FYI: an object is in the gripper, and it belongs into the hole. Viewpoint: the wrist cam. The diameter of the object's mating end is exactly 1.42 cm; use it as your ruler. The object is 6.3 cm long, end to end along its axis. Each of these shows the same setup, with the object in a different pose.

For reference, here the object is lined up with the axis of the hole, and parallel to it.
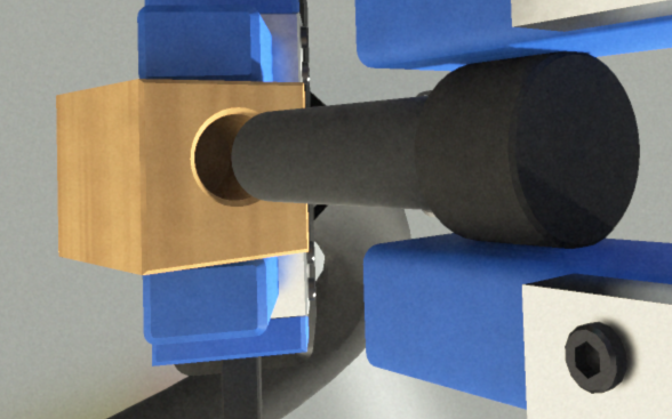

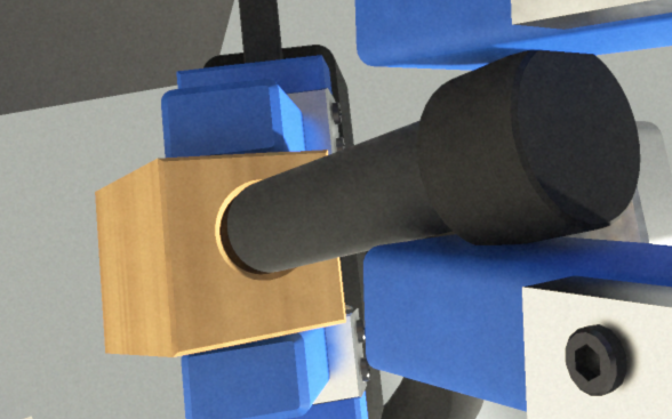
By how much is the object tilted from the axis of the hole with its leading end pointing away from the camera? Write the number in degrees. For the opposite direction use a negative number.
-8
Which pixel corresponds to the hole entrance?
(266, 229)

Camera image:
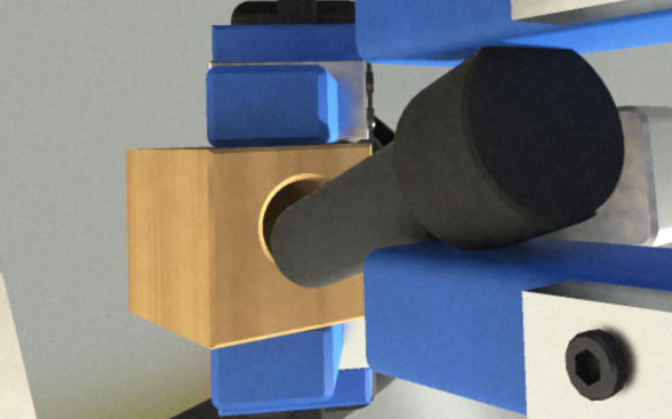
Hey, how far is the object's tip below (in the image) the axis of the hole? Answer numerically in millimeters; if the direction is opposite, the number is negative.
2.8
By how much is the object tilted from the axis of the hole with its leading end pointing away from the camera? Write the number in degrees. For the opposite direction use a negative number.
9
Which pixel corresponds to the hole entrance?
(307, 223)

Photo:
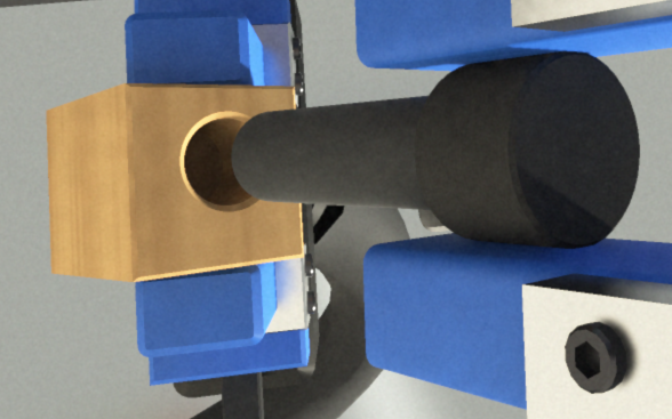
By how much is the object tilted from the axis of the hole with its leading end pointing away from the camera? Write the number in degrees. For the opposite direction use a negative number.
0
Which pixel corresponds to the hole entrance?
(230, 161)

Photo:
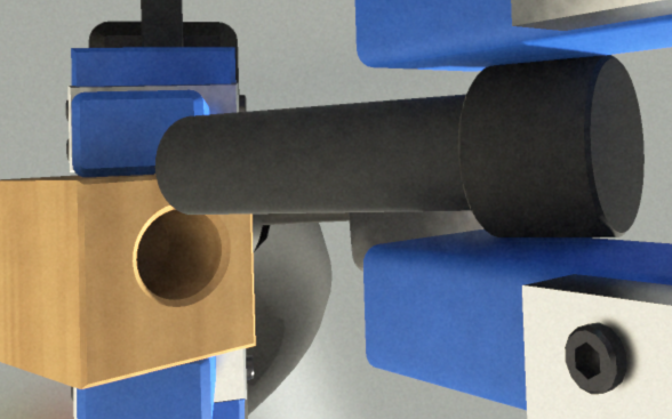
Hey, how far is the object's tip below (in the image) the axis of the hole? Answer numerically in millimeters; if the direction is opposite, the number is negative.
-13.3
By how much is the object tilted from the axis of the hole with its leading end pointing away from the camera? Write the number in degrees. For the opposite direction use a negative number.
-14
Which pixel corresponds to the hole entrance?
(184, 254)

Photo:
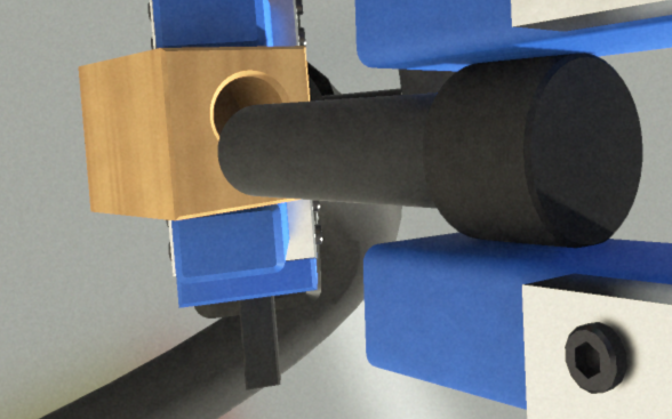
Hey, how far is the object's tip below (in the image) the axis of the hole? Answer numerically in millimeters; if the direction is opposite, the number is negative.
6.1
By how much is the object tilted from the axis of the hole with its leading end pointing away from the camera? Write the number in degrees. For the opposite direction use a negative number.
-2
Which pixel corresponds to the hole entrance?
(252, 114)

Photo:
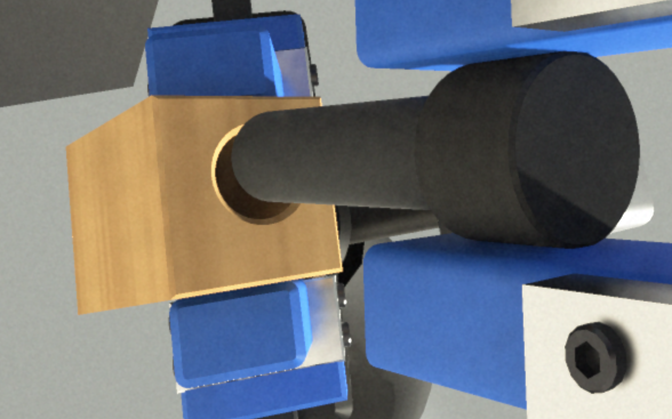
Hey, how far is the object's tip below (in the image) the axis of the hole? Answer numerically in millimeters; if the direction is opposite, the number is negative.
-1.8
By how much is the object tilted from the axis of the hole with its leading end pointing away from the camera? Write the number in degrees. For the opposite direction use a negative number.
3
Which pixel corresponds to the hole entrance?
(261, 173)

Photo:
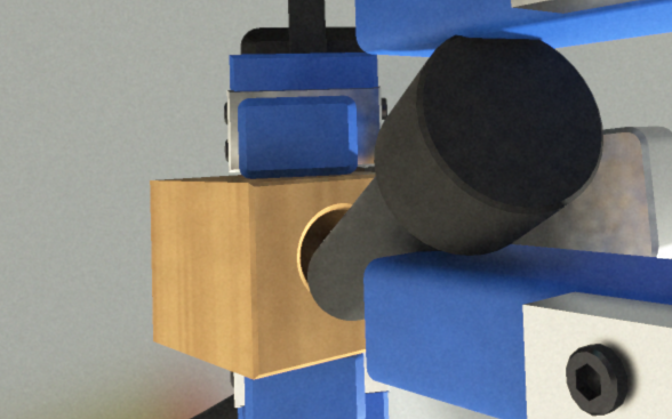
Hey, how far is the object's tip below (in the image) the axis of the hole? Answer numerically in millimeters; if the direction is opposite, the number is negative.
3.4
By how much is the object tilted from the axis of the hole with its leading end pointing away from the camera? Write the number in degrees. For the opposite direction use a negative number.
21
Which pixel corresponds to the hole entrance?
(341, 253)
